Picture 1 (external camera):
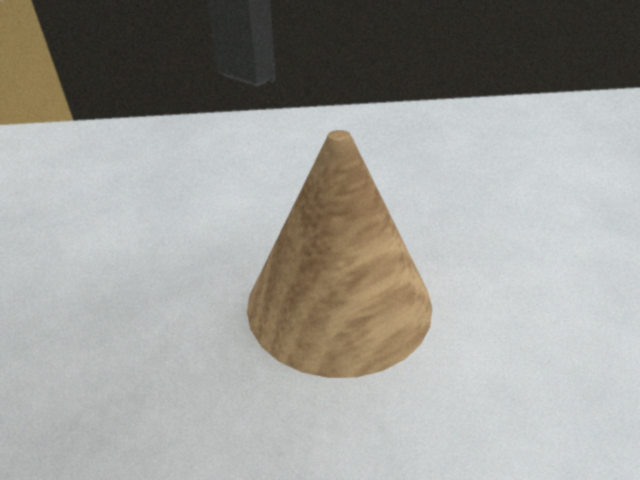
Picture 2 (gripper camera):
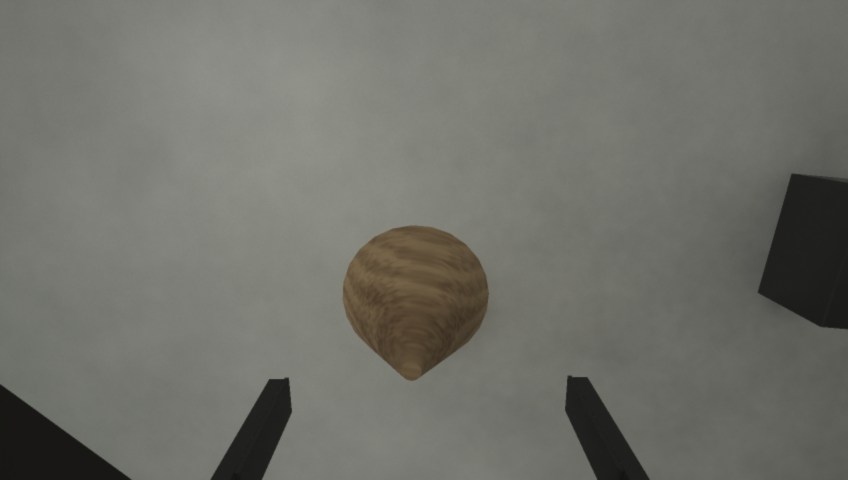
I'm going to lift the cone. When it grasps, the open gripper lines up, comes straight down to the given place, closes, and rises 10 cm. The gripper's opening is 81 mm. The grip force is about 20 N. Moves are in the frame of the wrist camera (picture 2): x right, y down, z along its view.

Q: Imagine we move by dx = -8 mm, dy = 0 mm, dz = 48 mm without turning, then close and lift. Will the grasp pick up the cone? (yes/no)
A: yes
